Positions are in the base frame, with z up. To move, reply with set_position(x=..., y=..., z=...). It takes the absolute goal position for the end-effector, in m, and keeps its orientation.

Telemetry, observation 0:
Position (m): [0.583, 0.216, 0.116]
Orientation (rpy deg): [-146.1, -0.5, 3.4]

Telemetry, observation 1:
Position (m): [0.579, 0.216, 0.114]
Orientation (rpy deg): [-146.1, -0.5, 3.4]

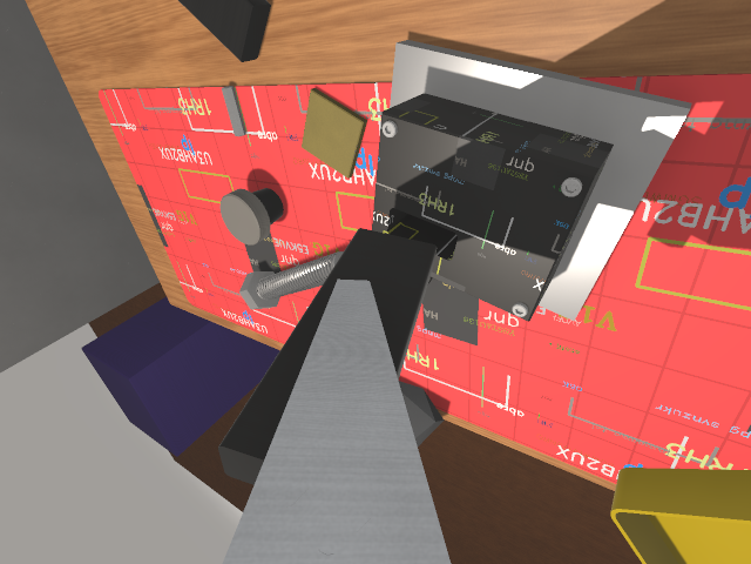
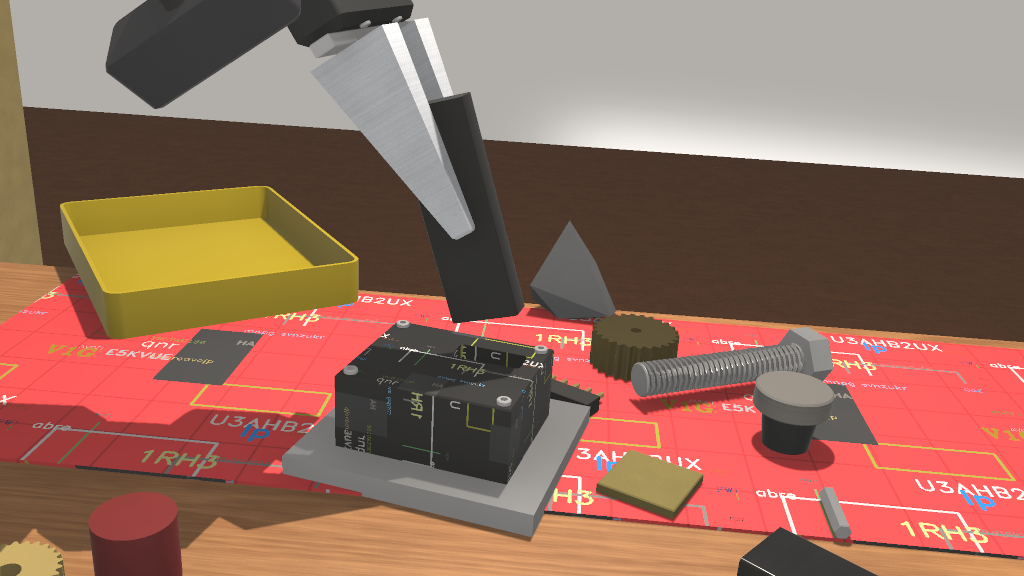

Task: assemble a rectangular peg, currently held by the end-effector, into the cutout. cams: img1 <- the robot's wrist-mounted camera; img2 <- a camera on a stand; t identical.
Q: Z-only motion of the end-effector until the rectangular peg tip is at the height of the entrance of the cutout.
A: set_position(x=0.579, y=0.216, z=0.090)
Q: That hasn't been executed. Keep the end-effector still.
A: set_position(x=0.579, y=0.216, z=0.114)
